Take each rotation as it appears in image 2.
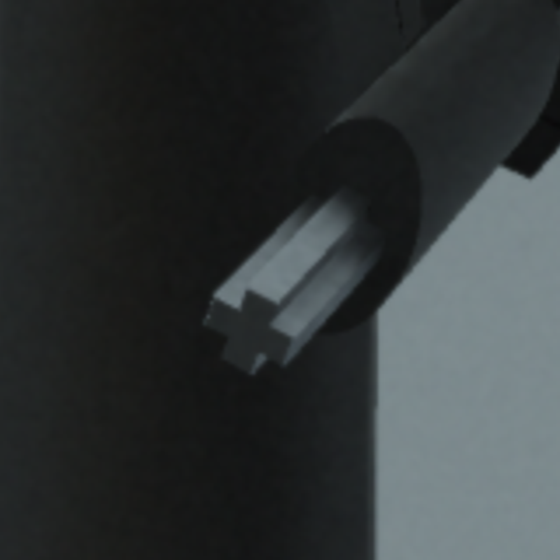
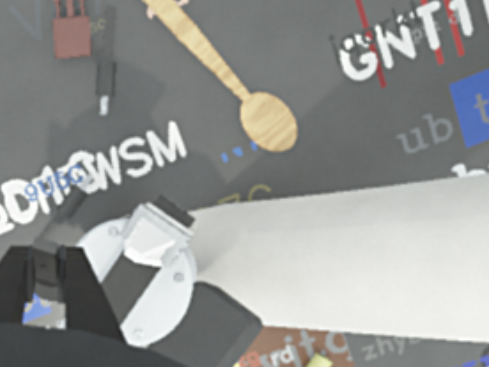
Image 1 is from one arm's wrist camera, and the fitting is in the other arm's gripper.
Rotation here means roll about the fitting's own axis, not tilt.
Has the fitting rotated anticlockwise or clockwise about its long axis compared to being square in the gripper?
clockwise

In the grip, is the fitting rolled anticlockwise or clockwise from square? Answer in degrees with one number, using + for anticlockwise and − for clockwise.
-17
